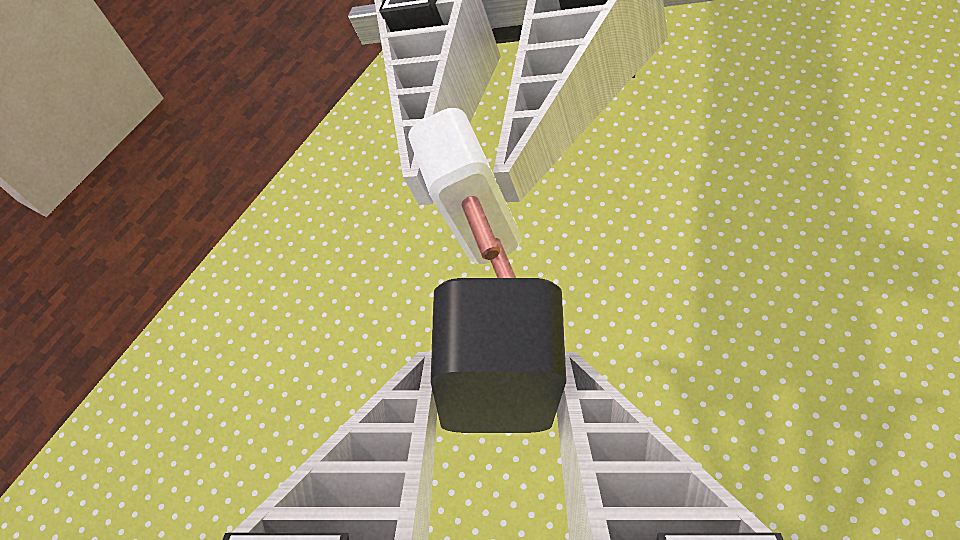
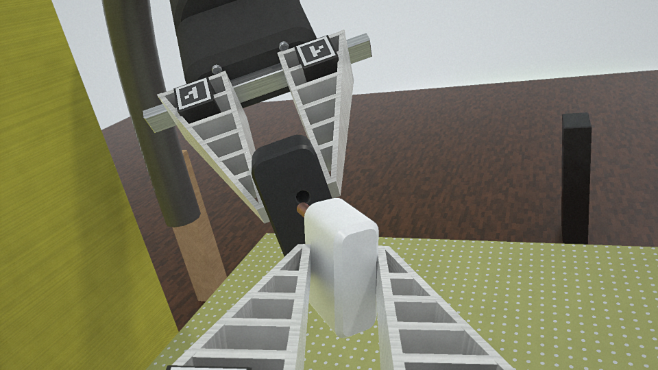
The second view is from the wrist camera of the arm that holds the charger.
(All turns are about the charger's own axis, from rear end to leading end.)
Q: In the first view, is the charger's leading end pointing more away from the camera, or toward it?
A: Toward
